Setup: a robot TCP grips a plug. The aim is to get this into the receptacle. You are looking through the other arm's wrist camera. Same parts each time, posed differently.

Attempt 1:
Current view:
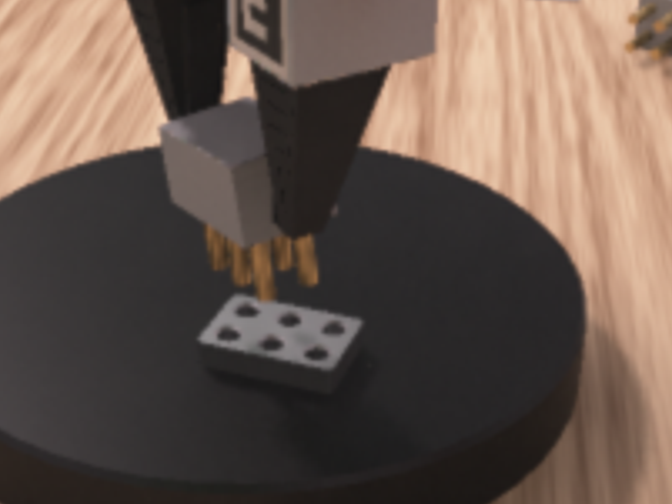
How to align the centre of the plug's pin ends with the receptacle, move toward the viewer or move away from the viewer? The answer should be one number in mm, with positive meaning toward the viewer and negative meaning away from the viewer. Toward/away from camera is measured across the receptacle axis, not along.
0.2

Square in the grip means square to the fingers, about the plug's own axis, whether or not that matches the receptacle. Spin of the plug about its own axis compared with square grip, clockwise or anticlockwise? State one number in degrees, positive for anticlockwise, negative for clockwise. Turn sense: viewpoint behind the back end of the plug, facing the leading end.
0.3

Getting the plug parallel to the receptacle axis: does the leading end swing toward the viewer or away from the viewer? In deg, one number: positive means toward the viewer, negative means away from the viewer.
-3.7

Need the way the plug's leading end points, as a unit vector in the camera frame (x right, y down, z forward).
[0.12, 0.87, 0.47]

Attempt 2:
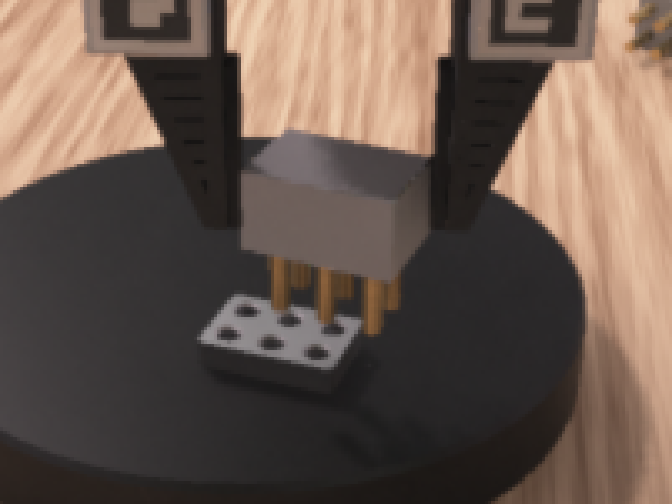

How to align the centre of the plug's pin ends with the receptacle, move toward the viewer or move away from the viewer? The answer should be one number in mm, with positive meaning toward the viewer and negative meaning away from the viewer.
-7.6

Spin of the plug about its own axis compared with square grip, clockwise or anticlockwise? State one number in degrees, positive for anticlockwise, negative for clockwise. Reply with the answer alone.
-23.2

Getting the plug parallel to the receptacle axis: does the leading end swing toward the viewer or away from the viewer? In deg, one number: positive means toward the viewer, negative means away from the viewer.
0.0

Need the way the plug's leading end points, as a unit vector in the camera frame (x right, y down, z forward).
[-0.01, 0.85, 0.53]

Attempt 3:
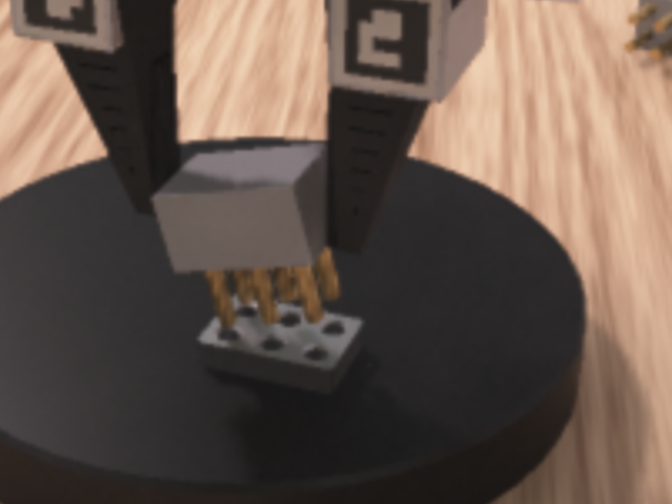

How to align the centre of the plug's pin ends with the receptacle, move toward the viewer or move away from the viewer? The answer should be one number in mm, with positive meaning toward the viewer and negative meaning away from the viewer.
-0.3

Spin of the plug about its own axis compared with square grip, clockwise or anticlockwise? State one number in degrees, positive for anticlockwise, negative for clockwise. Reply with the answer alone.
-0.1

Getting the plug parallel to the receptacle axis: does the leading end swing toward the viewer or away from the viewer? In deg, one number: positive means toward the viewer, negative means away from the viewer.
-6.1

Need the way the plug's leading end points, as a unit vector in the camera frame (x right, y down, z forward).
[0.23, 0.87, 0.43]

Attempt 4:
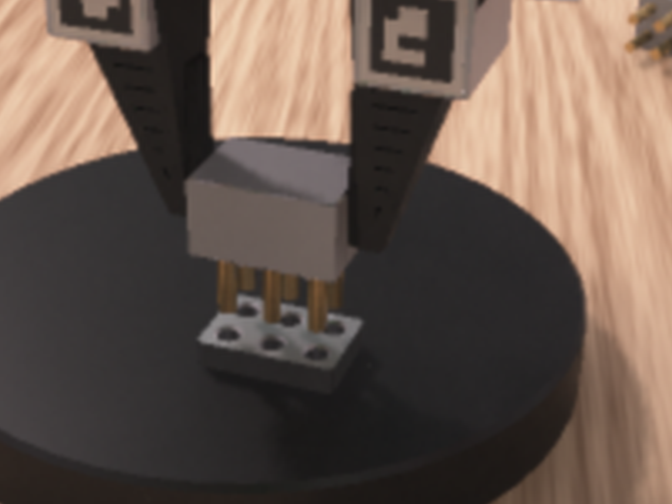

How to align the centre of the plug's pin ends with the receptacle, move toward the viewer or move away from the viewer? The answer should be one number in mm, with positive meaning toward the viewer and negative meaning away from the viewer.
0.0

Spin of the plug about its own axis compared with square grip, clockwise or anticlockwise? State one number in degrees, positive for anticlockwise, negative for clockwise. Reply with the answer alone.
0.0

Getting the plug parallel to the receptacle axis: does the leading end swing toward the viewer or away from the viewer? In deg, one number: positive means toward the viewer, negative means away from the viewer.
0.0

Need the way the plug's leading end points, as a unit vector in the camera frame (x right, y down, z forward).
[-0.01, 0.85, 0.53]

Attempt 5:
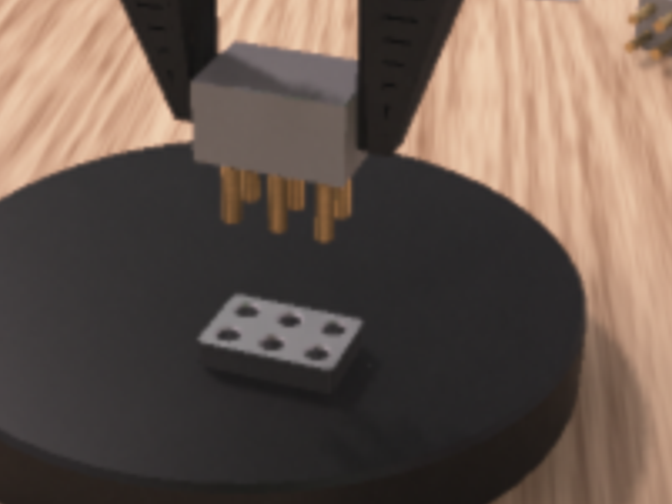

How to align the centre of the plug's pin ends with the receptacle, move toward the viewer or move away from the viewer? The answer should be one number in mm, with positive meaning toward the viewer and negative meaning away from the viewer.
3.0

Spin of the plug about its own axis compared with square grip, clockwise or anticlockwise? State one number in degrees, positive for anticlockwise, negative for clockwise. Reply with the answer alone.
2.7

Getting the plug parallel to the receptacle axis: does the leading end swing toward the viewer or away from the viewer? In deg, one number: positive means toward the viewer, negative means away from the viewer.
1.3

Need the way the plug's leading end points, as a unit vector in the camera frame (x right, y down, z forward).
[-0.02, 0.84, 0.55]

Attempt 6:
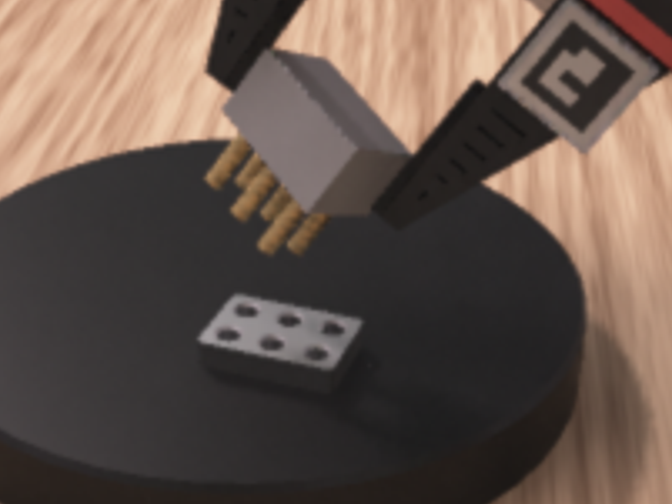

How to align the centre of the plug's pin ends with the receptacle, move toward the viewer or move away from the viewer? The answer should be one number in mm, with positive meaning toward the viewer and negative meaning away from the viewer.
11.4

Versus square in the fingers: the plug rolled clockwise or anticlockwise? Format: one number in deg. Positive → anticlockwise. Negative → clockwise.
-25.3

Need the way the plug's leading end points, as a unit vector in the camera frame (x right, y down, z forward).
[-0.57, 0.70, 0.43]

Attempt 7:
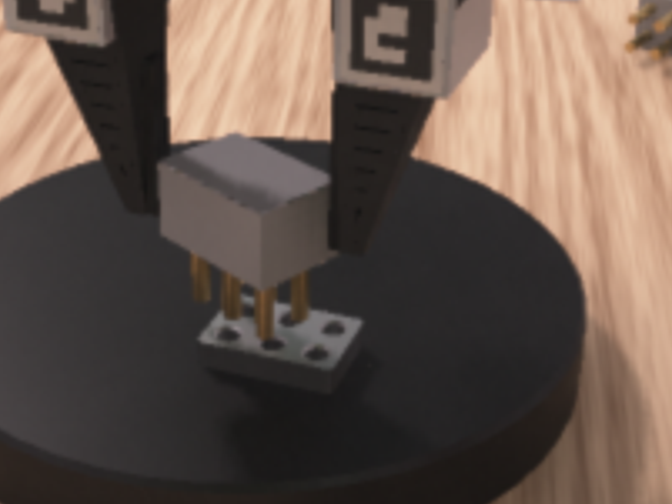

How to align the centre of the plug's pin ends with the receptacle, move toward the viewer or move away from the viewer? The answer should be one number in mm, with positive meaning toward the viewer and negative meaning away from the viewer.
0.9

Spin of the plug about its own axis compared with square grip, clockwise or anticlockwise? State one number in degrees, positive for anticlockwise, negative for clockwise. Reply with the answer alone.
-25.6

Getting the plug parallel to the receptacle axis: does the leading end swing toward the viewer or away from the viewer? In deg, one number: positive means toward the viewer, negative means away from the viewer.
0.0

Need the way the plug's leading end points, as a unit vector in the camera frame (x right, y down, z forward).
[-0.01, 0.85, 0.53]

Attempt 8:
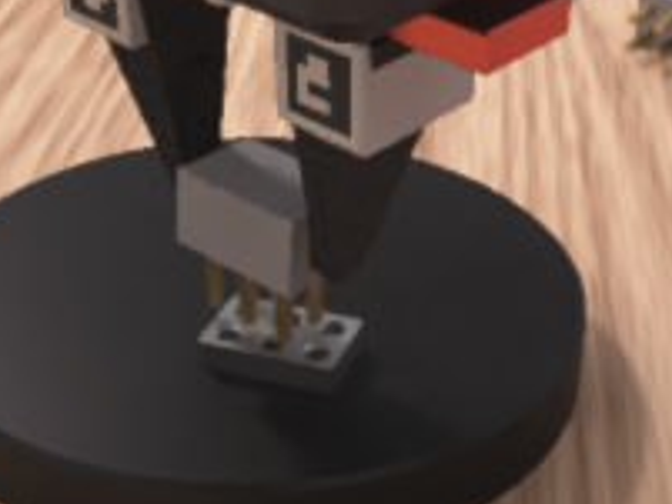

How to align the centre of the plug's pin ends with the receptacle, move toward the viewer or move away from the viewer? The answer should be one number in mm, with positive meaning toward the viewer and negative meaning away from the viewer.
3.1

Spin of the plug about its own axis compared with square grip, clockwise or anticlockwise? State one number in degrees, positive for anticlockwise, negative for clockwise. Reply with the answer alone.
3.9

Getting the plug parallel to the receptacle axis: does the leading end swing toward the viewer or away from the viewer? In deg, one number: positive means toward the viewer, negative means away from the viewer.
1.2

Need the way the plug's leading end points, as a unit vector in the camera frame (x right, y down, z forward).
[-0.06, 0.84, 0.54]
